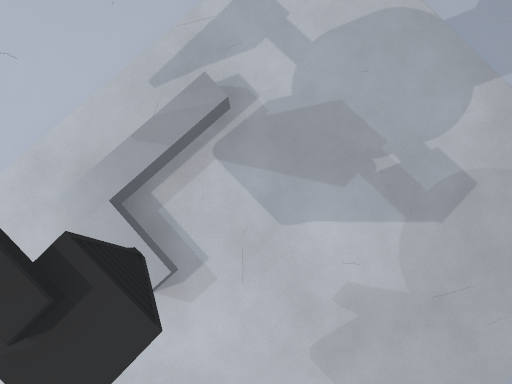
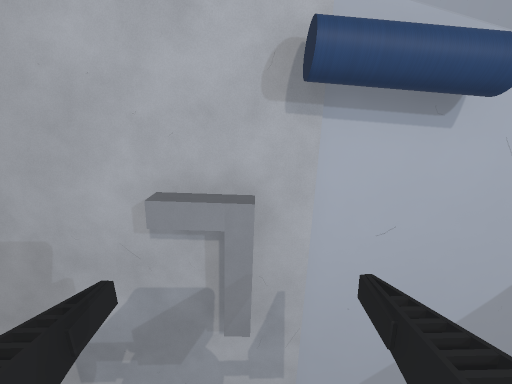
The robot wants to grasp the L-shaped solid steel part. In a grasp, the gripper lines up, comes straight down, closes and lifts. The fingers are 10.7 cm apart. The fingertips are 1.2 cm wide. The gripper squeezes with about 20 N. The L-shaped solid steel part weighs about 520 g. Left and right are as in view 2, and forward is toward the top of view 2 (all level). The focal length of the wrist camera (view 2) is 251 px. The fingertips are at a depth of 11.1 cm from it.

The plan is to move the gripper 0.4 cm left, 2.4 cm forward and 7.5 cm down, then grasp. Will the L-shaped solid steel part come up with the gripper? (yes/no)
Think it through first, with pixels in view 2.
Open fingertips: (162, 193) and (314, 189)
Their height above the table: 0.7 cm
Way in: a finger hits the L-shaped solid steel part at (154, 200).
Answer: no
